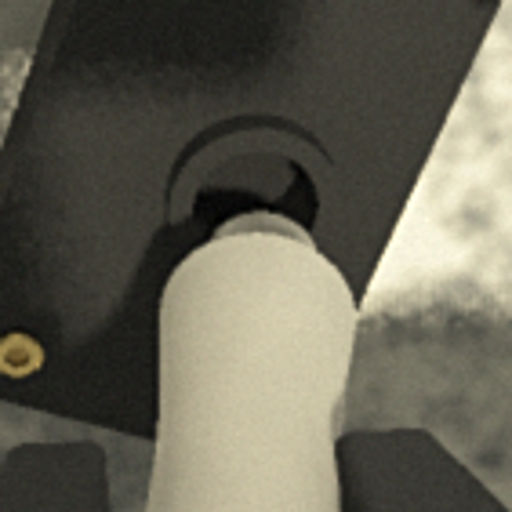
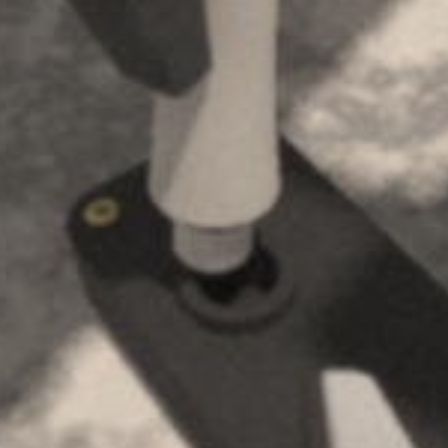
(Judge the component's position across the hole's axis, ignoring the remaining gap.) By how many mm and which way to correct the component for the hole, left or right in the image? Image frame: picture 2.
2 mm right
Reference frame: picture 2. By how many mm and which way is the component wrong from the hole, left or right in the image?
2 mm left
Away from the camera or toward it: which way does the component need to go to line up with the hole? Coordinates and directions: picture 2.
toward
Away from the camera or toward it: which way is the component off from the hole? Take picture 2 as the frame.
away
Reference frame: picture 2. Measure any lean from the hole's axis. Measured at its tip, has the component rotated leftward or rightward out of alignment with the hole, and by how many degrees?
Leftward, 8°
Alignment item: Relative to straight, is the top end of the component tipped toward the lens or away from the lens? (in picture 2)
The top end is tipped 6° away from the lens.
